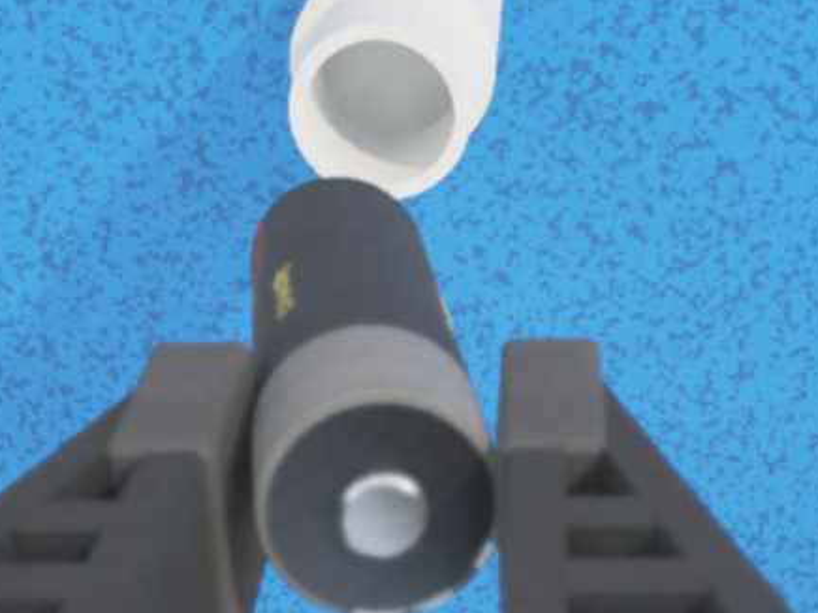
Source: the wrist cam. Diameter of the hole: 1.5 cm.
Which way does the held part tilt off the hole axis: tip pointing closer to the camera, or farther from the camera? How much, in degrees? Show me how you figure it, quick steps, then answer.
Tip at [338, 260]
50 mm back along its center line: [382, 510]
If it were straight, that would be at [245, 600]
The difference has a component of 112.3 px closer to the camera
At about 14.77 px/mm, that's 112.3 / 14.77 = 7.6 mm
Its tail end leans asin(7.6 / 50) = 9° that way, so its tip points farther from the camera
Answer: 9 degrees farther
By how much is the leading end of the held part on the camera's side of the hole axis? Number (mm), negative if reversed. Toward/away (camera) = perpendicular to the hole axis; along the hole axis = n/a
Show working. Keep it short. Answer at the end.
Tip at [338, 260], hole at [379, 113]
Gap along the axis ≈ 35.3 mm
Pushed straight in, it lands at [375, 123]
Its miss has a component of 10.1 px farther from the camera
Scale that way ≈ 9.61 px/mm
Offset = 10.1 / 9.61 = 1.1 mm
Answer: -1.1
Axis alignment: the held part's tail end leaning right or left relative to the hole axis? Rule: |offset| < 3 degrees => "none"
right
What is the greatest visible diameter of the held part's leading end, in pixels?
174
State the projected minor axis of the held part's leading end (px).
167
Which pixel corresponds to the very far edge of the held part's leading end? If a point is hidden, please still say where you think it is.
[318, 340]
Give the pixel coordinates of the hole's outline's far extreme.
[361, 181]
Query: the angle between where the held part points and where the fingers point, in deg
11
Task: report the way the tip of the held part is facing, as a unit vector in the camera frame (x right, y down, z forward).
[-0.16, -0.40, 0.90]
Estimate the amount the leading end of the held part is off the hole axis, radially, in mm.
1.1
